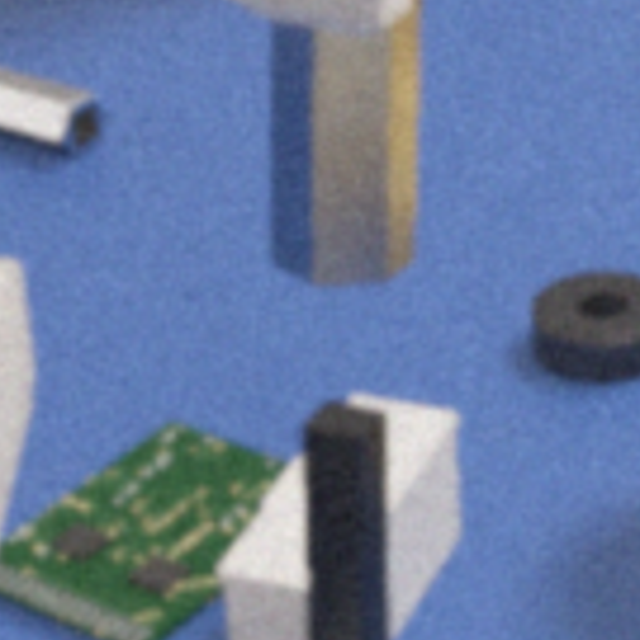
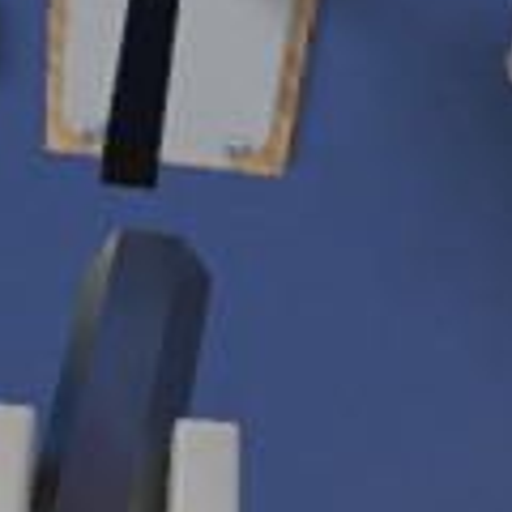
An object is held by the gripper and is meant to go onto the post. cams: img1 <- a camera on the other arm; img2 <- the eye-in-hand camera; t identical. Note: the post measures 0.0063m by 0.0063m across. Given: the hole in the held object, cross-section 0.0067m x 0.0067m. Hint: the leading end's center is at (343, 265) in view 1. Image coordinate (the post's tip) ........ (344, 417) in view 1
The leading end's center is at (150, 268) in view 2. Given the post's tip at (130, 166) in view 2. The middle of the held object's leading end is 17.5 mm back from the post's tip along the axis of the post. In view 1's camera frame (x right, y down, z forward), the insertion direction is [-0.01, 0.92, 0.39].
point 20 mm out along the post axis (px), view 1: (340, 221)
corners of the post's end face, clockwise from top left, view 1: (298, 425), (329, 398), (389, 410), (359, 438)
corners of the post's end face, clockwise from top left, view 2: (103, 142), (160, 149), (156, 190), (100, 184)
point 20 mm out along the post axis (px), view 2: (111, 296)
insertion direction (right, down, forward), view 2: [0.10, -0.76, 0.64]
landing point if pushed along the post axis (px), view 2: (164, 156)
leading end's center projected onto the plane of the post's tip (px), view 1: (346, 438)
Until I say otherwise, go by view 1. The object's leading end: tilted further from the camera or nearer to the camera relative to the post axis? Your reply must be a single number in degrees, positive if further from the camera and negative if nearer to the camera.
-3.1
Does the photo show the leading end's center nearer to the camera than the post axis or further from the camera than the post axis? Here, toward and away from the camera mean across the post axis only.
nearer
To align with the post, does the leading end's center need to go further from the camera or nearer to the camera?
further
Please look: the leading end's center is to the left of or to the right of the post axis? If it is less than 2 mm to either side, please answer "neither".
neither
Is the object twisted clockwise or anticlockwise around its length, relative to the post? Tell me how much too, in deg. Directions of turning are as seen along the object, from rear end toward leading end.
clockwise, 27.3°
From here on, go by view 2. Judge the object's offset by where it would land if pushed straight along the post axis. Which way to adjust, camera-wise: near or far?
Far.
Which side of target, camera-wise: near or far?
Near.
